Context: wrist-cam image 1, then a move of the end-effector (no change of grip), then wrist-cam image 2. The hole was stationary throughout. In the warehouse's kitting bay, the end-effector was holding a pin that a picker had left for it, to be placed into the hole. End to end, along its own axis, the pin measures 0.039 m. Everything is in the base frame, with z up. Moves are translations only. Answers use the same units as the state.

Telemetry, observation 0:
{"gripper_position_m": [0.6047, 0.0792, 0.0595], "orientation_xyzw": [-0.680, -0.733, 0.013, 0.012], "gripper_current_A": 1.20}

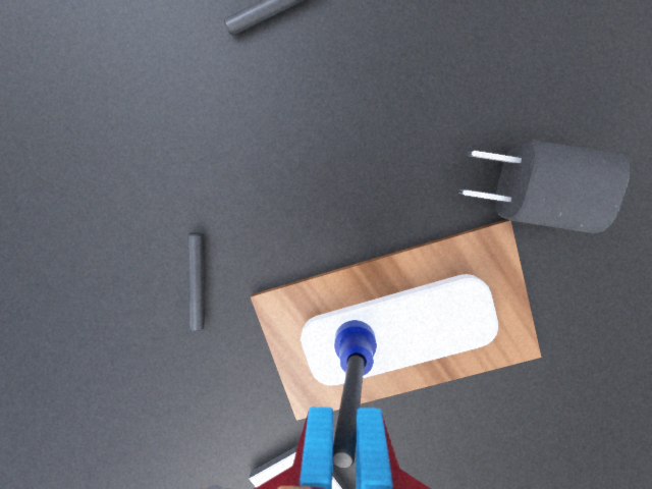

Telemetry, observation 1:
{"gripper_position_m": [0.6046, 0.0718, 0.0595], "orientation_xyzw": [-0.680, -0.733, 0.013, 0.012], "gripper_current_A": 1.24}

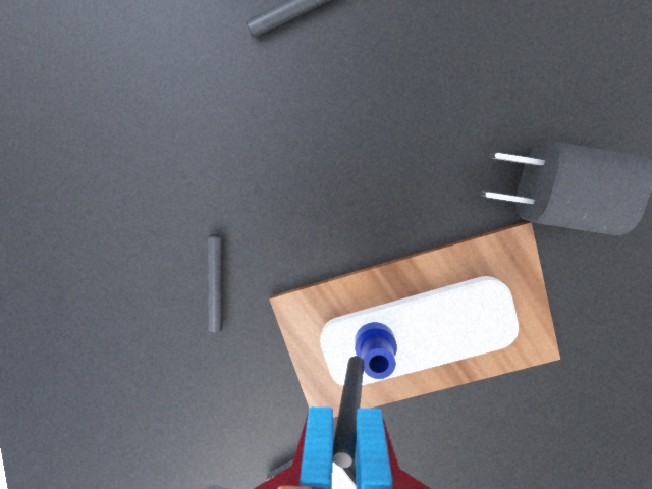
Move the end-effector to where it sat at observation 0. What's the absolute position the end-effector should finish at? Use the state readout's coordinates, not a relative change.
[0.6047, 0.0792, 0.0595]
